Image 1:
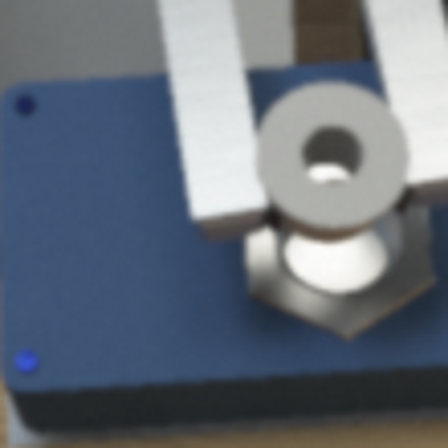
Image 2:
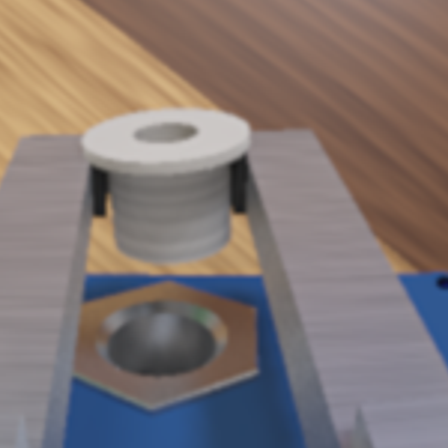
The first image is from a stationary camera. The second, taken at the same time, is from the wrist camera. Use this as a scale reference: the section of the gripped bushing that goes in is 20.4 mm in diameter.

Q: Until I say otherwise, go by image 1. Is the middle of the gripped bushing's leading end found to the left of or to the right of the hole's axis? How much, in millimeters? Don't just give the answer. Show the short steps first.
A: Leading end at (326, 193), hole at (337, 236)
Gap along the axis ≈ 21.4 mm
Pushed straight in, it lands at (323, 236)
Its miss has a component of 14.0 px to the left
Scale that way ≈ 5.14 px/mm
Offset = 14.0 / 5.14 = 2.7 mm
So: left, 2.7 mm
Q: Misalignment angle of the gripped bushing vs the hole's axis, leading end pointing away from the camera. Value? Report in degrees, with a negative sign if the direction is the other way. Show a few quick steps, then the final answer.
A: Leading end at (326, 193)
10 mm back along its center line: (329, 173)
If it were straight, that would be at (327, 172)
The difference has a component of 0.8 px nearer to the camera
At about 5.1 px/mm, that's 0.8 / 5.1 = 0.2 mm
Its tail end leans asin(0.2 / 10) = 1° that way, so its leading end points further from the camera
So: 1
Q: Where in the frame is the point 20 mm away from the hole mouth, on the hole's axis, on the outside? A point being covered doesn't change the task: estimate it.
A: (341, 196)
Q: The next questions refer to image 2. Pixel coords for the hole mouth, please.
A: (161, 335)
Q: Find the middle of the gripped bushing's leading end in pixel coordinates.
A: (172, 236)
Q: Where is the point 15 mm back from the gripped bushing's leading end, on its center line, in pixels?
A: (167, 155)
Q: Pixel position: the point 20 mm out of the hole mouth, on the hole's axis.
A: (157, 242)
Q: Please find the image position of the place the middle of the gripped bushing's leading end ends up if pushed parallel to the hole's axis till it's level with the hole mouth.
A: (175, 336)
